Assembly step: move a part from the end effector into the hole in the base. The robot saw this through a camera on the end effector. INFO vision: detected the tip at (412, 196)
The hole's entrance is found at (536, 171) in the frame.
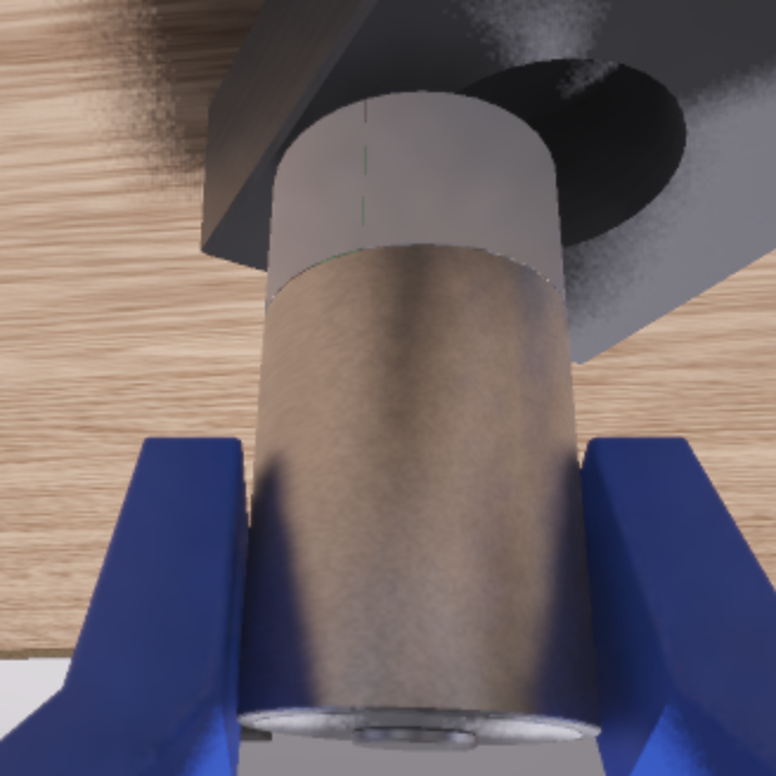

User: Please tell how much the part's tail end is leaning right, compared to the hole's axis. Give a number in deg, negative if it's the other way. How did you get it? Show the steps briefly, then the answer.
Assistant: Tip at (412, 196)
50 mm back along its center line: (413, 613)
If it were straight, that would be at (434, 614)
The difference has a component of 20.4 px left
At about 10.33 px/mm, that's 20.4 / 10.33 = 2.0 mm
Its tail end leans asin(2.0 / 50) = 2° that way, so its tip points right
Answer: -2
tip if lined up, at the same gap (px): (539, 195)
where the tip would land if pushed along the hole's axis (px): (411, 173)
